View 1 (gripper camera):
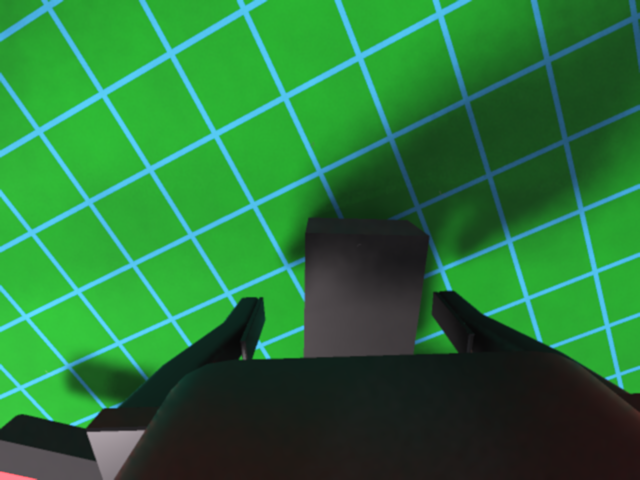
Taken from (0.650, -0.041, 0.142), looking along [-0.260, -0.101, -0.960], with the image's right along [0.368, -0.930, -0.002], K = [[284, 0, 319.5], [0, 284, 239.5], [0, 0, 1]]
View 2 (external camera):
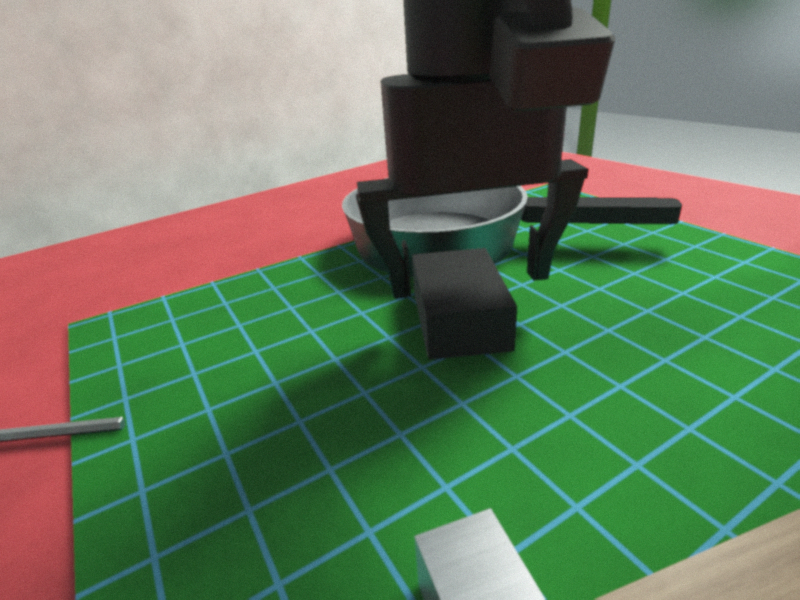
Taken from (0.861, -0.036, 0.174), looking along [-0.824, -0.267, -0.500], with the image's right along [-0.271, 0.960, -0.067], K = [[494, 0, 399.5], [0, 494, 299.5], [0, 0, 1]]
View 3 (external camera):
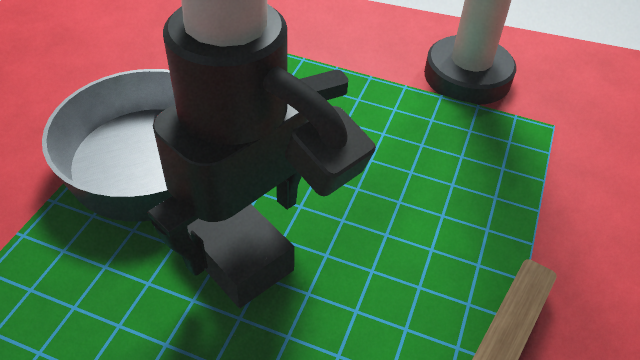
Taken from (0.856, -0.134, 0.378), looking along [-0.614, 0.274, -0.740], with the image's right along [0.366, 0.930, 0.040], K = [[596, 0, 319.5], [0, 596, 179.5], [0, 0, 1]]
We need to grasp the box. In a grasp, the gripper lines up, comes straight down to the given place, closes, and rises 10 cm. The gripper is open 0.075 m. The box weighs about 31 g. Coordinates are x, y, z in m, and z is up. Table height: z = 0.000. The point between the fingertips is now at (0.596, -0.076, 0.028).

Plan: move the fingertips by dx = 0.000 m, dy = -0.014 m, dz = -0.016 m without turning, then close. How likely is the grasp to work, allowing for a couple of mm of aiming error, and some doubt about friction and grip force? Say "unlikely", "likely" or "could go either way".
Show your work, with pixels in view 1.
Open fingertips: (296, 302) and (445, 297)
Their height above the table: 0.013 m
Way in: clear.
The fingers overlap it by 0.018 m from their tips.
Width at the pads: 0.051 m
Once gripped, the pads press on it head-on.
Weight: about 31 g
Center of mass: (356, 303), 0.001 m horizontally from the middle of where it's gripped
The pads can hold that.
Answer: likely
